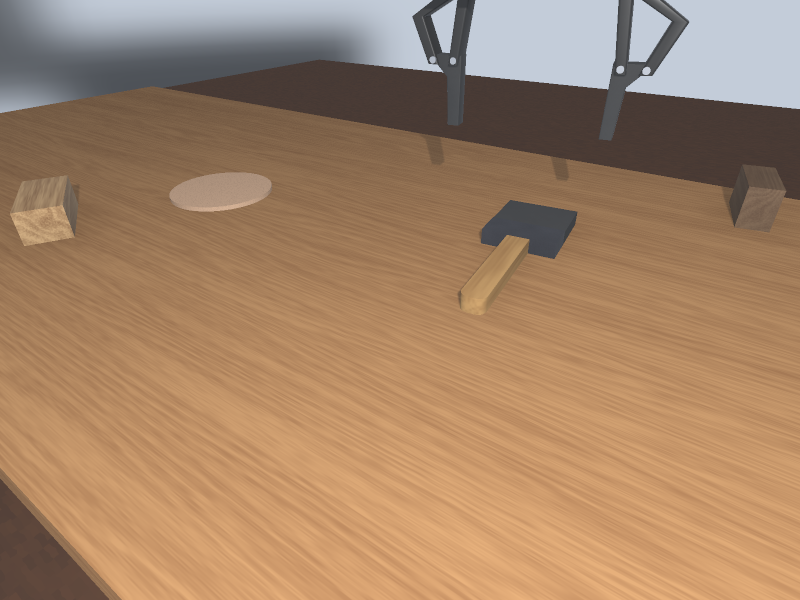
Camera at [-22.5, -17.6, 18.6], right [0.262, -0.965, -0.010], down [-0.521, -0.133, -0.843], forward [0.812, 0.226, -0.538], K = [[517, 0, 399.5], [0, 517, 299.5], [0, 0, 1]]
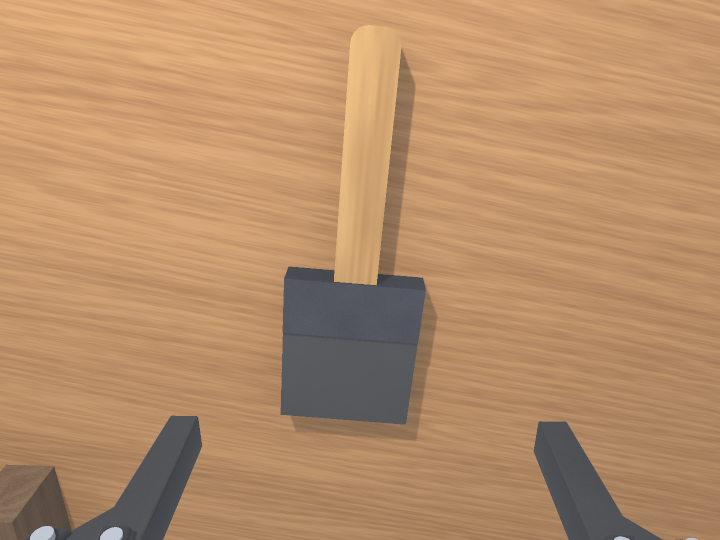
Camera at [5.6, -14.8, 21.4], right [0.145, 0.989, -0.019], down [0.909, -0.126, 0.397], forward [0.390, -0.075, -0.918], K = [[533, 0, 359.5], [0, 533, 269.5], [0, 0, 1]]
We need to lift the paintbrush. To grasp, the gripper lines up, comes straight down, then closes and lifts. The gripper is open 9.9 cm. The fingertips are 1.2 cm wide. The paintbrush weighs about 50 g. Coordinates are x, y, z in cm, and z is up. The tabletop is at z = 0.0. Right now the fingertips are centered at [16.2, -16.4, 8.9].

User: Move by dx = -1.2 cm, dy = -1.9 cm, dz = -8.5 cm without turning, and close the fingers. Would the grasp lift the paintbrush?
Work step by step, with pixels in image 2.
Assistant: Open fingertips: [208, 282] and [435, 285]
Their height above the table: 0.4 cm
Way in: clear.
The fingers overlap it by 0.9 cm from their tips.
Width at the pads: 5.9 cm
Once gripped, the pads press on it head-on.
Weight: about 50 g
Center of mass: [354, 291], 0.3 cm horizontally from the middle of where it's gripped
The pads can hold that.
Answer: Yes.

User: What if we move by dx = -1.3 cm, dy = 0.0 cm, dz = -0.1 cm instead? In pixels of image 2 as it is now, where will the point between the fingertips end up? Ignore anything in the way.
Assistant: [360, 395]

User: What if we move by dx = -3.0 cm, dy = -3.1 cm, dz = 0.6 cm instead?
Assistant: [234, 372]

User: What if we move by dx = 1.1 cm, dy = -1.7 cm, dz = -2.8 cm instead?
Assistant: [323, 410]

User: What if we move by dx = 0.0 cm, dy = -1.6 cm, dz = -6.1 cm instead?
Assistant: [328, 335]

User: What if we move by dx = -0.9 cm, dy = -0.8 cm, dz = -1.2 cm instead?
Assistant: [339, 388]

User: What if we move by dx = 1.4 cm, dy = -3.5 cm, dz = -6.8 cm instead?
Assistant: [291, 360]

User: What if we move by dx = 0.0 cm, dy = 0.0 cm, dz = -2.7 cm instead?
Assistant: [367, 381]

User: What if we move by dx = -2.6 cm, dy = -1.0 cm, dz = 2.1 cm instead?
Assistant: [310, 411]
